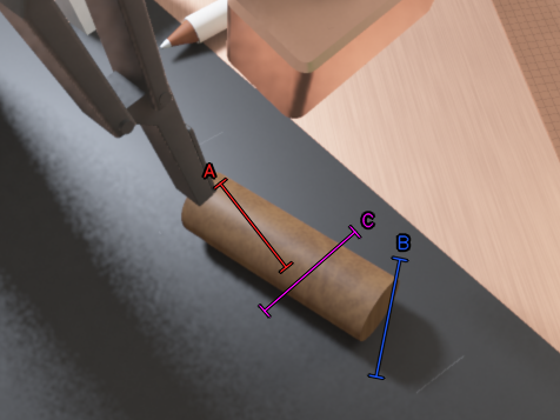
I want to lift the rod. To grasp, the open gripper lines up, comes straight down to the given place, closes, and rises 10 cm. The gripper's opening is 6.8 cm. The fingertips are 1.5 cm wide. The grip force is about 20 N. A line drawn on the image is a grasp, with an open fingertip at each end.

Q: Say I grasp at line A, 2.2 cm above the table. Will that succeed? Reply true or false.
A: false
